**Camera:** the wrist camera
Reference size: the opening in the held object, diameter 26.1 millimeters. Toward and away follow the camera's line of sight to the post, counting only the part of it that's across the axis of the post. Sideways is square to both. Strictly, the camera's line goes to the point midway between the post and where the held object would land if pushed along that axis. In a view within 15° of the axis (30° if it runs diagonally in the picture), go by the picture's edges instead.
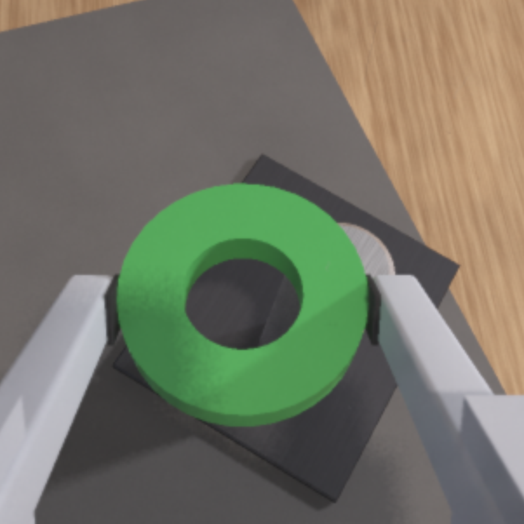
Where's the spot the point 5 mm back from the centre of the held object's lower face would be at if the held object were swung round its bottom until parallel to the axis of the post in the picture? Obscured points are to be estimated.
(245, 301)
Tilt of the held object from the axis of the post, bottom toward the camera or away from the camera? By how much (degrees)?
3° away
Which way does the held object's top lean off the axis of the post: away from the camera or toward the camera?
Toward
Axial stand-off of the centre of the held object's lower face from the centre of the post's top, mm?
3.2 mm
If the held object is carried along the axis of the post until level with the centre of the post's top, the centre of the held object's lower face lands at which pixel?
(241, 315)
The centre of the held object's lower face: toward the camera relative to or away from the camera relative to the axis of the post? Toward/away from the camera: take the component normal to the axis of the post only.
Toward
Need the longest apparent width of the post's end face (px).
90
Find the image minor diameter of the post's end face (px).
78
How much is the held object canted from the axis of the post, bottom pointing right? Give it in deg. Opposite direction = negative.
+6
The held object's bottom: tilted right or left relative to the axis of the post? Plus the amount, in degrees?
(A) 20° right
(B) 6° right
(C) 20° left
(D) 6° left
B
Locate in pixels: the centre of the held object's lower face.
(242, 309)
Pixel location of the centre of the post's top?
(345, 265)
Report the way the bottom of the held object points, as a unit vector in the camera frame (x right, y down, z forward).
[0.00, 0.39, 0.92]
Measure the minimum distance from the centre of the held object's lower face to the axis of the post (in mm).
28.9
